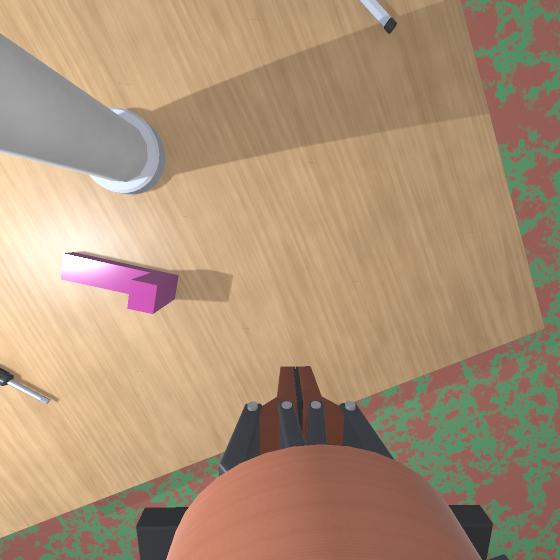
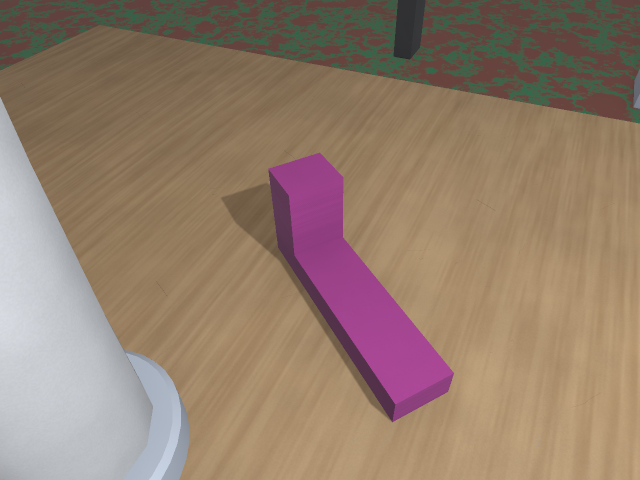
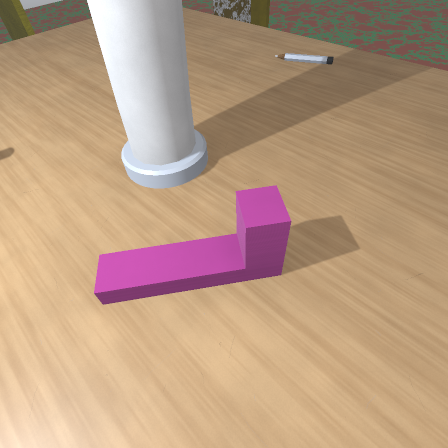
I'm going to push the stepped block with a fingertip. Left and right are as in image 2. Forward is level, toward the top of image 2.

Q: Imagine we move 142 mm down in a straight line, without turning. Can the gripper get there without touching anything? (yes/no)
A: yes
